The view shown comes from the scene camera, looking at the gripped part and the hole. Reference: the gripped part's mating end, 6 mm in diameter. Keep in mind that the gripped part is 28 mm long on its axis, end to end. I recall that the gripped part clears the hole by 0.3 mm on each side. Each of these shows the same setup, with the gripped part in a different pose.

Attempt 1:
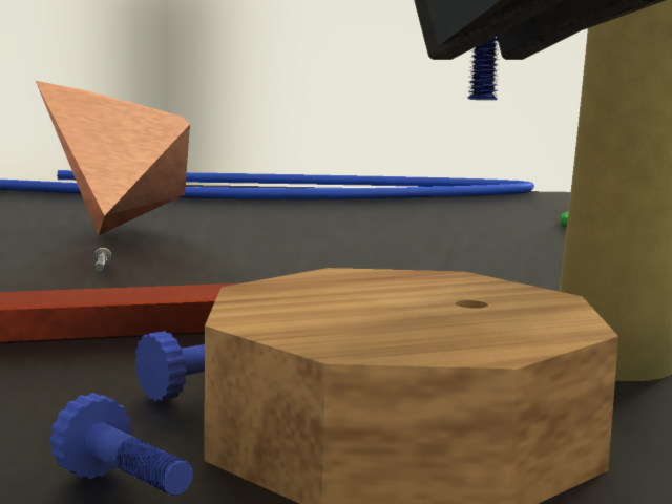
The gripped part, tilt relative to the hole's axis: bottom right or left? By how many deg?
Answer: 0 deg
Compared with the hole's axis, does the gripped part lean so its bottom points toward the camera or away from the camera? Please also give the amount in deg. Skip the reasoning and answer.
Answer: 0 deg
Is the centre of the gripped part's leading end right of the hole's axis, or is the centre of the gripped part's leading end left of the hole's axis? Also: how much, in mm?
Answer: 0 mm

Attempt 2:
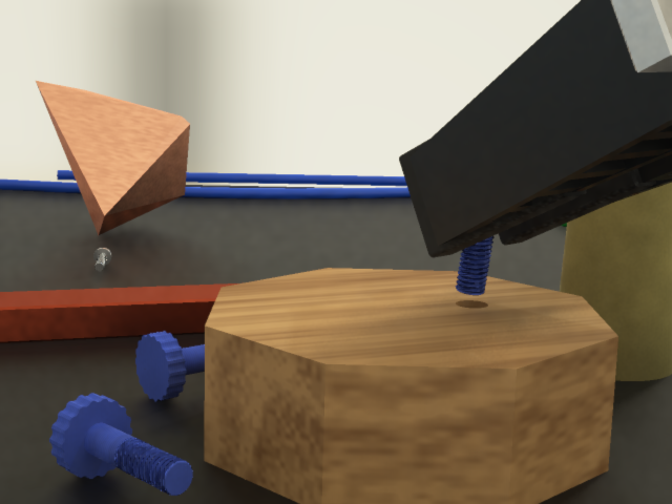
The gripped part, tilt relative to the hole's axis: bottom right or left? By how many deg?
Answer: 6 deg left
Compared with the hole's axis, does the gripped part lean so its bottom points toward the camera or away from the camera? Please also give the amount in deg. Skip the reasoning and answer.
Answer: 6 deg away
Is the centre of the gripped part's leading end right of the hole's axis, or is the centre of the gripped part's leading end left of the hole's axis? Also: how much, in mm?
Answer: 1 mm left

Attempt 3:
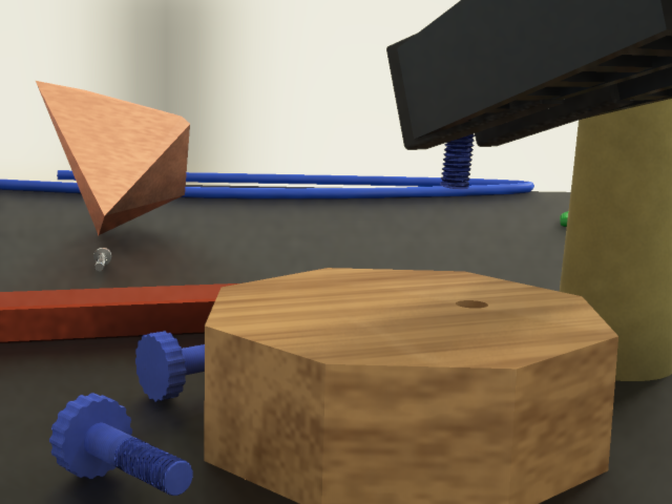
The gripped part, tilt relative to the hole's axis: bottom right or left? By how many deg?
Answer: 4 deg left
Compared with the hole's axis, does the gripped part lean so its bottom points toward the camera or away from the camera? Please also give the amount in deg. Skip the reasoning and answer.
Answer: 2 deg away
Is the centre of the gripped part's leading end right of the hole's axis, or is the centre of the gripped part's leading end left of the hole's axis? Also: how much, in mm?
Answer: 5 mm left

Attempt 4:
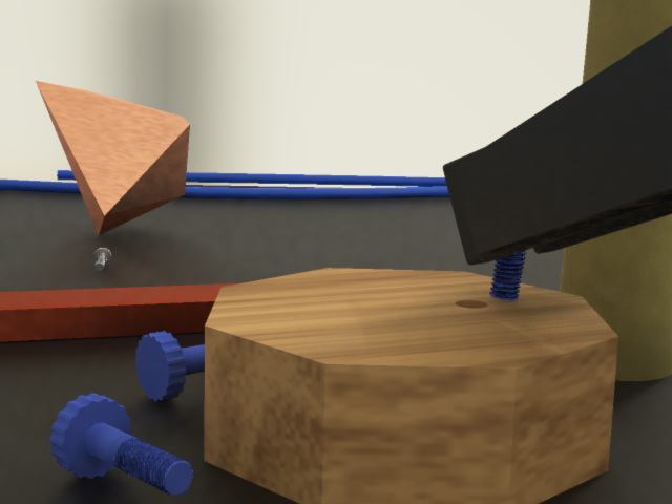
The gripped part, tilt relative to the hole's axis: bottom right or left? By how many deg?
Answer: 7 deg left
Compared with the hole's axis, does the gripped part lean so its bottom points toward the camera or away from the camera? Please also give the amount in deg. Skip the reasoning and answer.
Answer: 2 deg toward
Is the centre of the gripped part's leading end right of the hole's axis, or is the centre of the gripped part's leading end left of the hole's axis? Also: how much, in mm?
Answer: 6 mm right

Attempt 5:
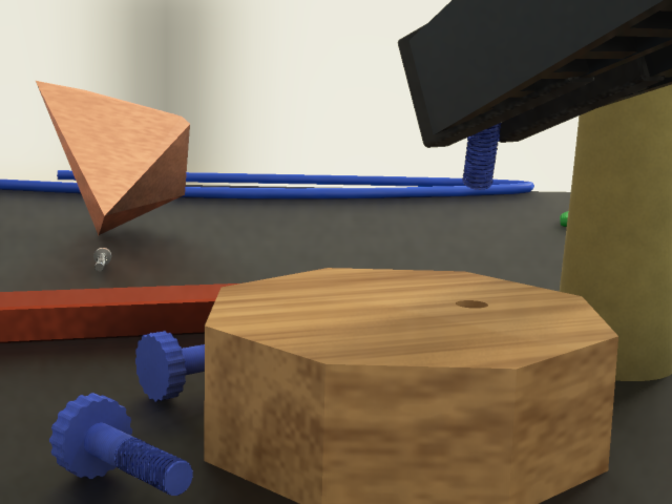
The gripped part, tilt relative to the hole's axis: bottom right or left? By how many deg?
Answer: 4 deg left
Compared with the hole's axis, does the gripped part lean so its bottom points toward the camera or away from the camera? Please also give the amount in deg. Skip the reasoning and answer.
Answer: 22 deg away
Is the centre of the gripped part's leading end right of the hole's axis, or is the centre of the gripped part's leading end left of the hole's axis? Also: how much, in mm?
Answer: 0 mm

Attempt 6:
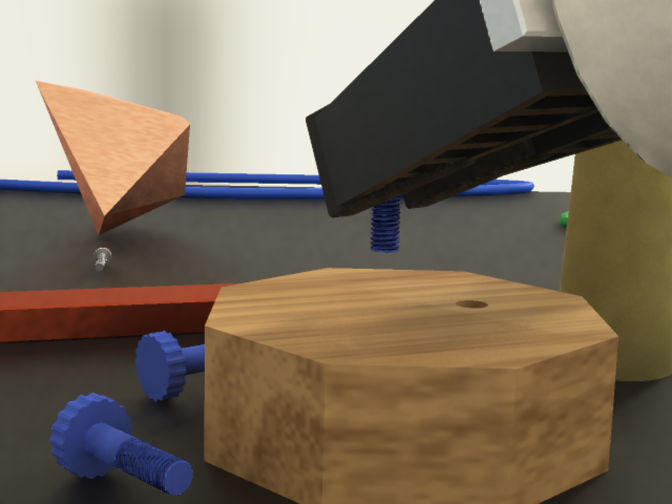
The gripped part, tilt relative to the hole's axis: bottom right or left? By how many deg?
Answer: 0 deg
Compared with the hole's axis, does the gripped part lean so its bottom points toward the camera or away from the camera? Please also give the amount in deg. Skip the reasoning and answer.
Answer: 0 deg
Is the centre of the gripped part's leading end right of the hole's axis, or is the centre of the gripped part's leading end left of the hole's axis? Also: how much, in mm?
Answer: 18 mm left

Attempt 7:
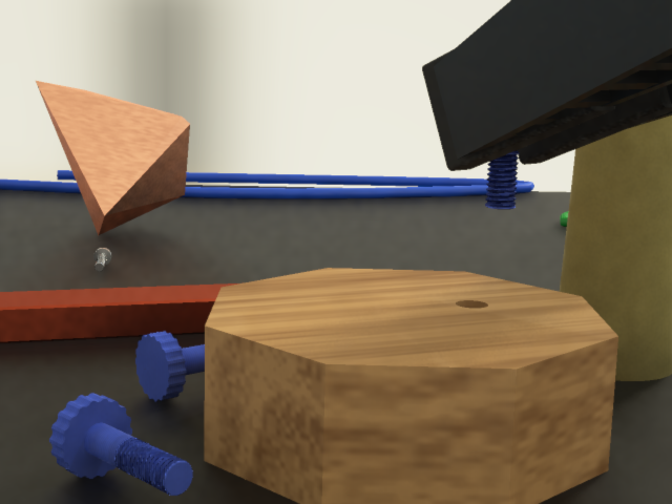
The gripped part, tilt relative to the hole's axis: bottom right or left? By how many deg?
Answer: 0 deg
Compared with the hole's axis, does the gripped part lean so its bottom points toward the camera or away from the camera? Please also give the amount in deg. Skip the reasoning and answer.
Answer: 1 deg away
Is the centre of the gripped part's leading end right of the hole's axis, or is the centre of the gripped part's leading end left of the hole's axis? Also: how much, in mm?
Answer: 4 mm right

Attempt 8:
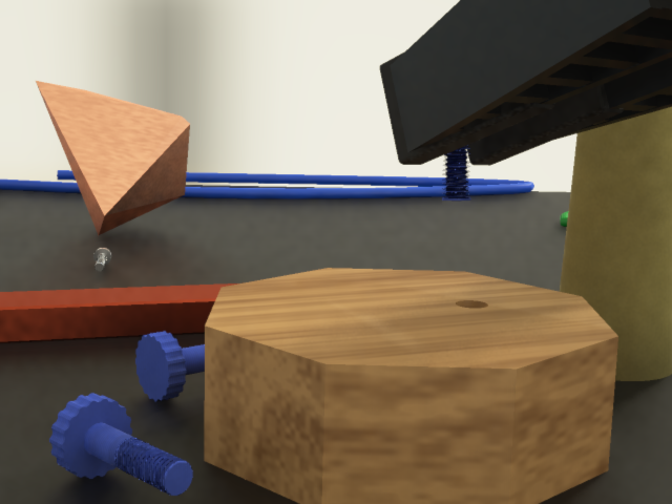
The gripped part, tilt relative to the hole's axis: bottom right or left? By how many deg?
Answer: 3 deg right
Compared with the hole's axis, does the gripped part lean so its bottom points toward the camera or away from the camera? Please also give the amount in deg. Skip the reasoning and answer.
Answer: 7 deg toward
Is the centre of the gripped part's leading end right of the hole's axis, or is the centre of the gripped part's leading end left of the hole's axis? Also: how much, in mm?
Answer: 4 mm left
